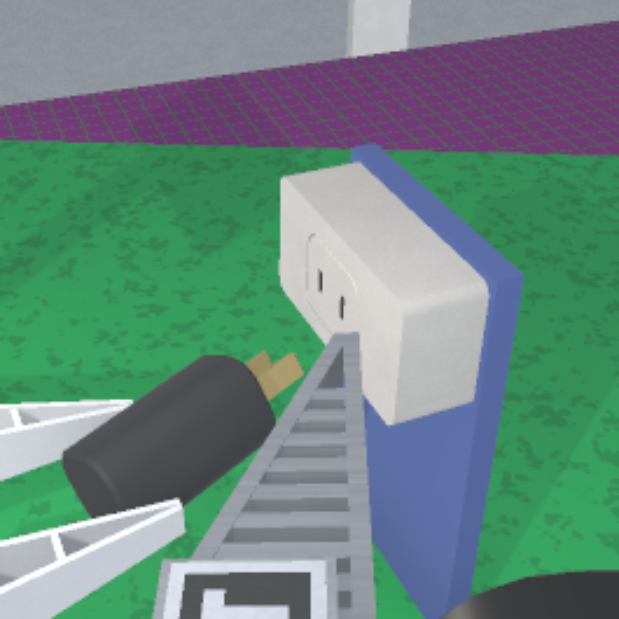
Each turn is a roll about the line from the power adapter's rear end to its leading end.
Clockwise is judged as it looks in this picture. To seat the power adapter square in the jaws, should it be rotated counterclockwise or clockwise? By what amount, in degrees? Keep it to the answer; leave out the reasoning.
clockwise, 28°

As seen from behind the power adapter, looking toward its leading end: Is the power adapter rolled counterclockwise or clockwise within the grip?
counterclockwise
